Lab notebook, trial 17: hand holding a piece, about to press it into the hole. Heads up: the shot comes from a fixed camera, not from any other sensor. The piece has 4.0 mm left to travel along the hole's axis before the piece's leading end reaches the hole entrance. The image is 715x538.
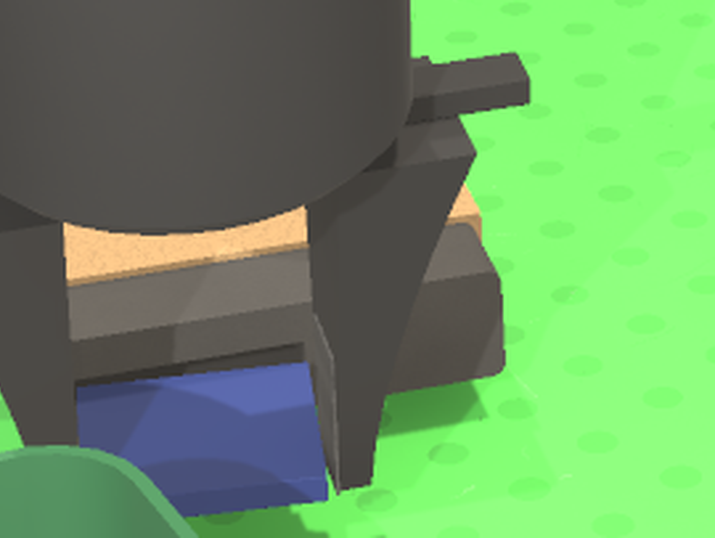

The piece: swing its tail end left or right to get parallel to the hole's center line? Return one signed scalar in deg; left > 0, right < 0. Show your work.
Leading end at (193, 386)
30 mm back along its center line: (202, 469)
If it were straight, that would be at (220, 465)
The difference has a component of 18.3 px left
At about 5.38 px/mm, that's 18.3 / 5.38 = 3.4 mm
Its tail end leans asin(3.4 / 30) = 7° that way, so its leading end points right
Answer: -7

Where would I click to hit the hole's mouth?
(189, 376)

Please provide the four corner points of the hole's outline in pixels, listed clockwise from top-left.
(71, 382), (302, 343), (304, 371), (73, 410)

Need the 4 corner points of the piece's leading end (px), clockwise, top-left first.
(76, 386), (307, 361), (309, 385), (78, 411)

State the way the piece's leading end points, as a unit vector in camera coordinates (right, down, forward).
[-0.15, -0.34, 0.93]

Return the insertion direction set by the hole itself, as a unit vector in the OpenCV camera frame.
[-0.26, -0.32, 0.91]

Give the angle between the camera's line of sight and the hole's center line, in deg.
31°

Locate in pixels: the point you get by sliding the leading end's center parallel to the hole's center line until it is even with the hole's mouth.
(189, 376)
